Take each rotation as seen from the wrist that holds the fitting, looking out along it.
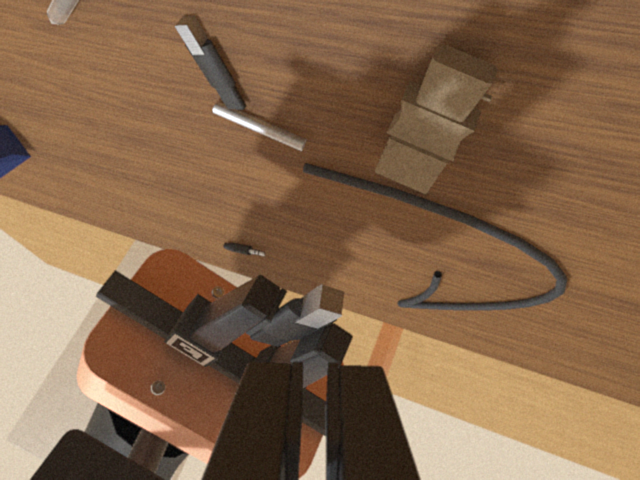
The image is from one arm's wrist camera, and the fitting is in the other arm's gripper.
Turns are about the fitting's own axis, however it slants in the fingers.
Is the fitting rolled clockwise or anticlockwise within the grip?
clockwise
